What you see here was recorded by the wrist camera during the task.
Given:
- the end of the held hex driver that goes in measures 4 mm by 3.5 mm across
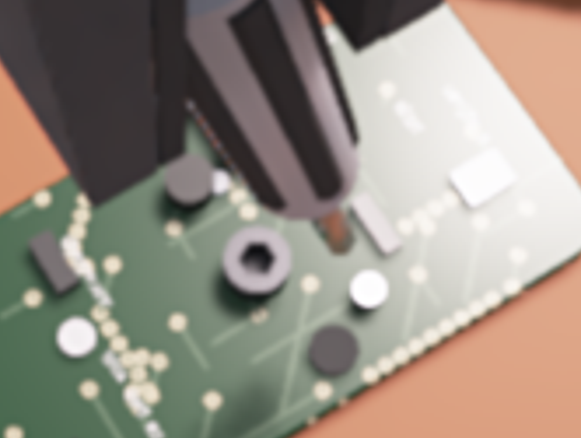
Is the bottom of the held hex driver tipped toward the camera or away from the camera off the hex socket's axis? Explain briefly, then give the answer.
Bottom at [340, 241]
50 mm back along its center line: [292, 146]
If it were straight, that would be at [382, 84]
The difference has a component of 73.7 px toward the camera
At about 9.93 px/mm, that's 73.7 / 9.93 = 7.4 mm
Its top leans asin(7.4 / 50) = 9° that way, so its bottom points away from the camera
Answer: Away
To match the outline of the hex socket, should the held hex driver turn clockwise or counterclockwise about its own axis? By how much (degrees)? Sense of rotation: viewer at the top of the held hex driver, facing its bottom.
Hard to tell from this view: somewhere between 15° clockwise and 14° counterclockwise. I'd look again from closer, or from another side.
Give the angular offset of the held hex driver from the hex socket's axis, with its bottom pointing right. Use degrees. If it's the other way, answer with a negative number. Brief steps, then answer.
Bottom at [340, 241]
50 mm back along its center line: [292, 146]
If it were straight, that would be at [382, 84]
The difference has a component of 76.8 px left
At about 10.68 px/mm, that's 76.8 / 10.68 = 7.2 mm
Its top leans asin(7.2 / 50) = 8° that way, so its bottom points right
Answer: 8
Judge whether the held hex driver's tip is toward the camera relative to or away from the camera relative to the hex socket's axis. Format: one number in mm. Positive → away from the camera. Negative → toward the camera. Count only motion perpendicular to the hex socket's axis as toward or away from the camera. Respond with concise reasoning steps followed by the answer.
Bottom at [340, 241], hex socket at [257, 258]
Gap along the axis ≈ 22.4 mm
Pushed straight in, it lands at [326, 291]
Its miss has a component of 18.2 px toward the camera
Scale that way ≈ 7.25 px/mm
Offset = 18.2 / 7.25 = 2.5 mm
Answer: -2.5
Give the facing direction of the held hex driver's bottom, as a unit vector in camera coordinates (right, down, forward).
[0.16, 0.21, 0.96]
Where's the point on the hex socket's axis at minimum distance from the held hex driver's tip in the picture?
[264, 206]
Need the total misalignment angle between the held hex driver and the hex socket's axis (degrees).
12°
